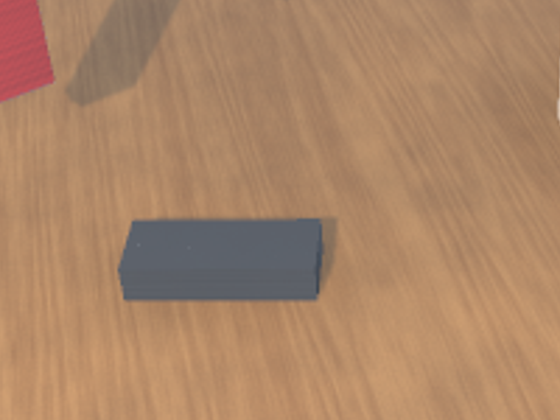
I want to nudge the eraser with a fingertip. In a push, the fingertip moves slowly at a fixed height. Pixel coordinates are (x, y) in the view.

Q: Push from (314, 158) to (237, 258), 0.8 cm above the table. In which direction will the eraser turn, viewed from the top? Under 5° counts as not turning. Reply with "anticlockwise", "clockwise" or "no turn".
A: clockwise
